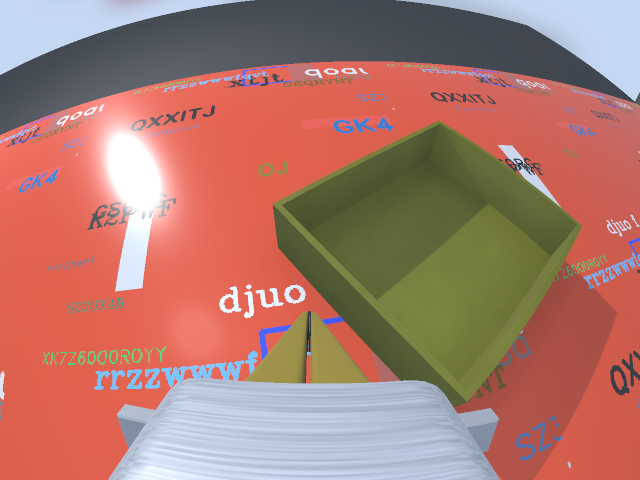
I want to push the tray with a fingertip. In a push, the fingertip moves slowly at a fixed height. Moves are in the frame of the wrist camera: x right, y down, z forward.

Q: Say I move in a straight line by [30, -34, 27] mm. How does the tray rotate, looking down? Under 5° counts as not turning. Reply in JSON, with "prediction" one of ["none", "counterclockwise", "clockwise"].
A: {"prediction": "clockwise"}
